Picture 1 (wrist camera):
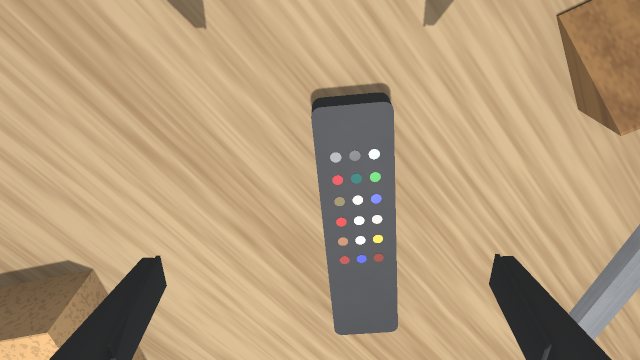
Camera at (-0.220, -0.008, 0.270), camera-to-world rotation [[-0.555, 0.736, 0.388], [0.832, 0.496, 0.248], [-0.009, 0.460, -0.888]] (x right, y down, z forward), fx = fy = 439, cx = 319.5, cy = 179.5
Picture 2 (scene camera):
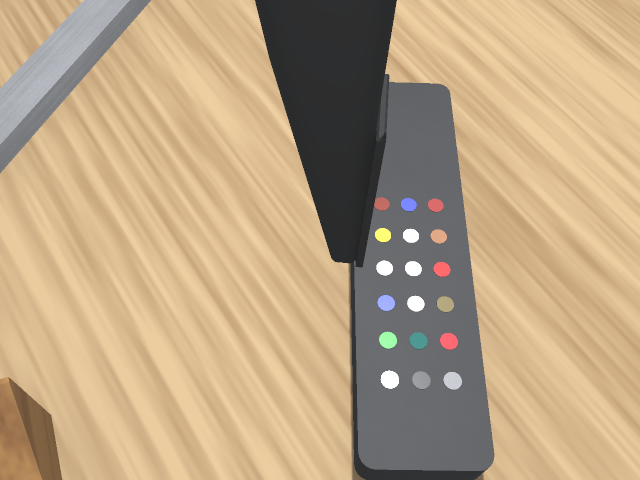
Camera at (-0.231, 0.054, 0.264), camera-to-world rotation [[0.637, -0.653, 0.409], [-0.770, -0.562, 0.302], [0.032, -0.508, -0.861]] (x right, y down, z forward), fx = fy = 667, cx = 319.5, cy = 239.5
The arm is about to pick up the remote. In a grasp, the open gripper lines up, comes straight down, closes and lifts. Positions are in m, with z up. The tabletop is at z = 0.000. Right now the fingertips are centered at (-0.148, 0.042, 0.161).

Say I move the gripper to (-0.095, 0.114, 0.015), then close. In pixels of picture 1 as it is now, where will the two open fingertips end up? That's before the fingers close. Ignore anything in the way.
(296, 231) and (443, 231)

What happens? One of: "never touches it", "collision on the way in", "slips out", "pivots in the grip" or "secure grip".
secure grip

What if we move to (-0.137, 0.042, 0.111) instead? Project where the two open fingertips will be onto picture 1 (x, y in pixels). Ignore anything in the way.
(191, 211) and (432, 210)

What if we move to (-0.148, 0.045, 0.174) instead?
(159, 302) and (514, 301)

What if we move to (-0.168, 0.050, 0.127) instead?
(237, 184) and (515, 182)

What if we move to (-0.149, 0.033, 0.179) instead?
(113, 294) and (491, 293)

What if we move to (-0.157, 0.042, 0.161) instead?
(176, 250) and (513, 248)
